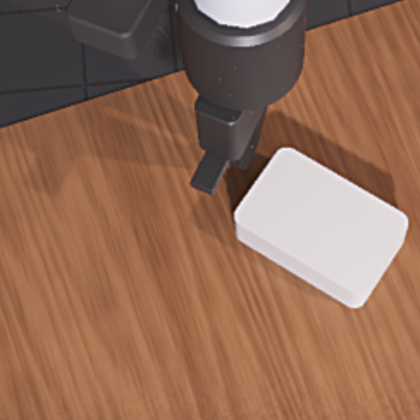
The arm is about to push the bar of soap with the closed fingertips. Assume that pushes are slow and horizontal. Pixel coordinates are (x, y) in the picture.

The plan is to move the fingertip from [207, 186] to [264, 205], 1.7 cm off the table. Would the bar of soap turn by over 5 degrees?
No

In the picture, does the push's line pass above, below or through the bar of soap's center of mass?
Through it

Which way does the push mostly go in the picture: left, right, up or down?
right
